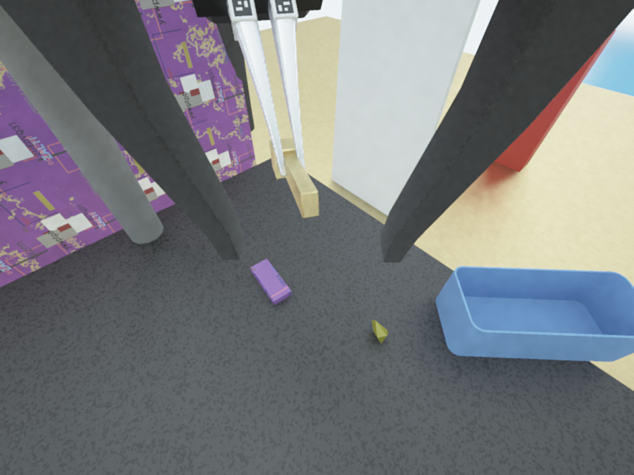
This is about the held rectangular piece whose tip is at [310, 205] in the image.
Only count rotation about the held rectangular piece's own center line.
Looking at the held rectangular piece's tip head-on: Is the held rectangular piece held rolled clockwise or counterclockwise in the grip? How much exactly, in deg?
1° clockwise
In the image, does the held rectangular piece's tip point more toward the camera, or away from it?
toward
